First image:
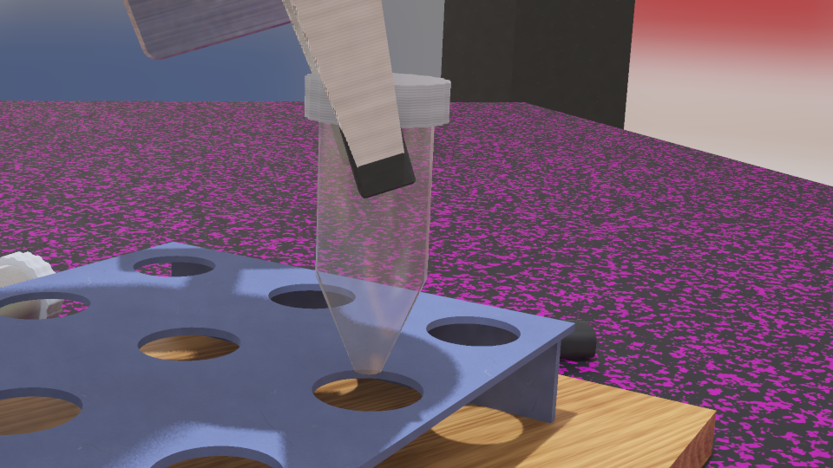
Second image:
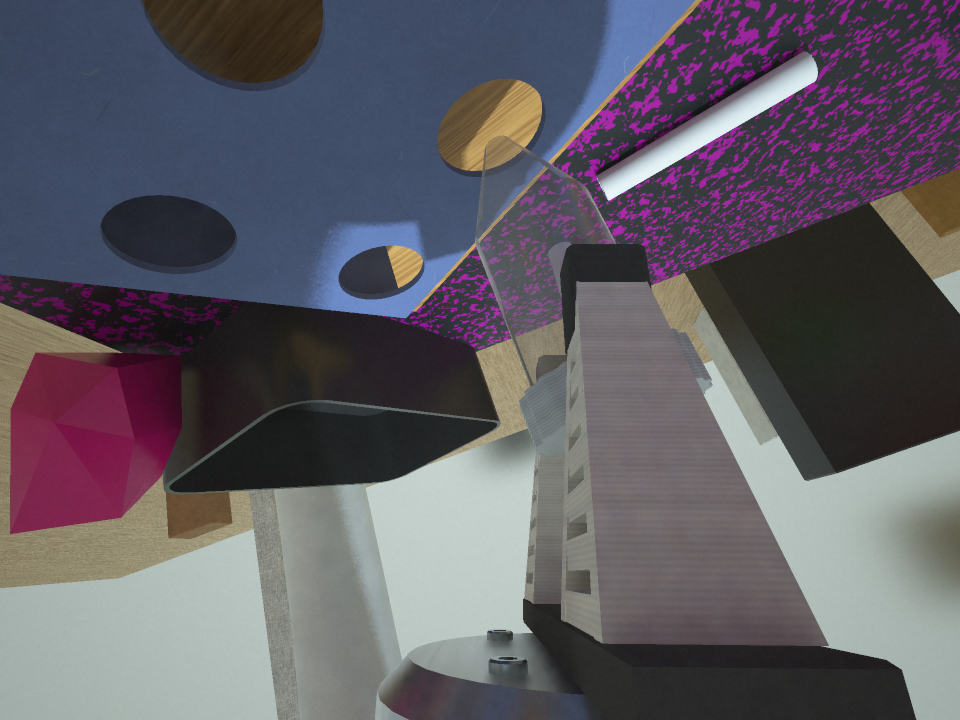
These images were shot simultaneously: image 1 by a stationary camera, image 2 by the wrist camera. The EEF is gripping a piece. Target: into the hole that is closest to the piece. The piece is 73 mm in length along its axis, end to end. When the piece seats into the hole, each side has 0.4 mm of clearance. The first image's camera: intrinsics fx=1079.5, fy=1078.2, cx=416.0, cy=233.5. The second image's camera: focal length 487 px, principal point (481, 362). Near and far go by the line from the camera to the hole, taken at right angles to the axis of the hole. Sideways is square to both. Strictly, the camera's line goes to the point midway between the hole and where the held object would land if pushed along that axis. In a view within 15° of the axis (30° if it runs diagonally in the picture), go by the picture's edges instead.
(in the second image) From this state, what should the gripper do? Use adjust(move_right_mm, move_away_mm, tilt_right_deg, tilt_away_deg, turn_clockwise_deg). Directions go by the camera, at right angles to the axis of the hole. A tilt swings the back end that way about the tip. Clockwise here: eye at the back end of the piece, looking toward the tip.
adjust(0.1, 0.2, 0, 0, 0)
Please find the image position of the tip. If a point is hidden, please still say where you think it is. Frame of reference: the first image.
(367, 369)
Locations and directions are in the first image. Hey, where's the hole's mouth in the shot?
(368, 389)
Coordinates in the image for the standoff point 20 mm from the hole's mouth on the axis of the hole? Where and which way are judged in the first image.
(370, 313)
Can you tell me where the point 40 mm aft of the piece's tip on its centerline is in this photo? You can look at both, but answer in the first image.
(373, 214)
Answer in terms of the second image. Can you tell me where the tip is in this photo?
(497, 147)
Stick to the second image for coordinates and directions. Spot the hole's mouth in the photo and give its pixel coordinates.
(492, 132)
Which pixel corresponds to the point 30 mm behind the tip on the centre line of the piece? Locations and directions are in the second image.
(541, 243)
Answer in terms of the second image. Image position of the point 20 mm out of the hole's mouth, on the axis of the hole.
(518, 192)
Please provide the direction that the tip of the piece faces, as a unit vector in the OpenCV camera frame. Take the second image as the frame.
[-0.31, -0.87, 0.38]
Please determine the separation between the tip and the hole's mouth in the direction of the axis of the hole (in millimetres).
5.2 mm
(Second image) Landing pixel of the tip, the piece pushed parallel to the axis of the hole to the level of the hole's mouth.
(491, 132)
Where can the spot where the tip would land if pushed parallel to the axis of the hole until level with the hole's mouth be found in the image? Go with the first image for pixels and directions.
(367, 389)
